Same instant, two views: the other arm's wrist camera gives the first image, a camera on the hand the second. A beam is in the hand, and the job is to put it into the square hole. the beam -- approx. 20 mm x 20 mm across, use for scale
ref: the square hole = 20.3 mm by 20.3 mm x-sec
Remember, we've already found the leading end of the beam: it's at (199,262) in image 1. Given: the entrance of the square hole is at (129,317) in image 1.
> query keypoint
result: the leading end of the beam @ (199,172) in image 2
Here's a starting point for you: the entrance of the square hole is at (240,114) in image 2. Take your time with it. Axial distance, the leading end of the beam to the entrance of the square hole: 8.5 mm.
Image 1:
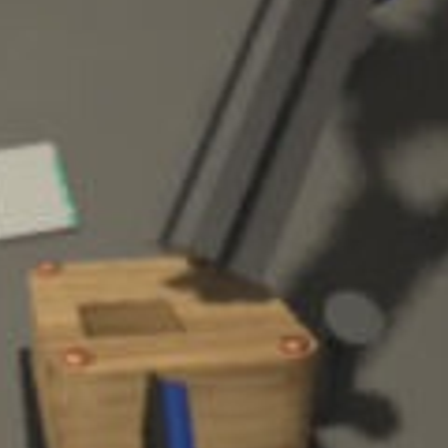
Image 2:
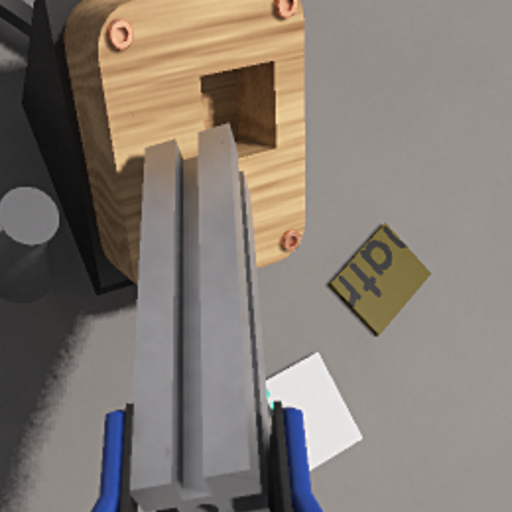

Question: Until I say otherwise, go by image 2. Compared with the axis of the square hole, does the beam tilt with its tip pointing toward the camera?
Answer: no
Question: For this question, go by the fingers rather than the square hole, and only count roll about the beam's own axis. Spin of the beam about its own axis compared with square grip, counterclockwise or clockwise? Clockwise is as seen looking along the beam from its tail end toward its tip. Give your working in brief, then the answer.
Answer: Across its tip, its midline runs from (159,183) to (240,161)
Square in the fingers, that would run from (157,173) to (241,171)
So it's rolled about 16° counterclockwise
Answer: counterclockwise
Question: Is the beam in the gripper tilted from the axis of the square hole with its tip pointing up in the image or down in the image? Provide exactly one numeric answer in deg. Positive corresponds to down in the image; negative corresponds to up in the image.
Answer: -30
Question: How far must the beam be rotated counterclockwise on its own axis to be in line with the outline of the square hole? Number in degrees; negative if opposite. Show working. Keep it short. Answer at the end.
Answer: Across its tip, its midline runs from (159,183) to (240,161)
Matched to the square hole, that would run from (157,173) to (241,171)
So it's rolled about 16° counterclockwise
Answer: -16
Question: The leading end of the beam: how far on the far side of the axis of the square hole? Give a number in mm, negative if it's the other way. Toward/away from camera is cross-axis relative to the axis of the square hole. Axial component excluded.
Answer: -10.4
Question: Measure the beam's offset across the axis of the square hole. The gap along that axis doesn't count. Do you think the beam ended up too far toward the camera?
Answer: Yes
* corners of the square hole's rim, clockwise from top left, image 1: (74,304), (168,298), (188,331), (86,338)
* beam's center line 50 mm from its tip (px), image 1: (283,60)
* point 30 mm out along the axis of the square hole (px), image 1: (127,174)
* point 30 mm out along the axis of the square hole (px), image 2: (310,137)
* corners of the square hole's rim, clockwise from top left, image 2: (199,76), (274,60), (276,148), (207,166)
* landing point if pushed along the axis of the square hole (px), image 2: (183,164)
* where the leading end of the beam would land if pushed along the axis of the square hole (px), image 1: (199,299)
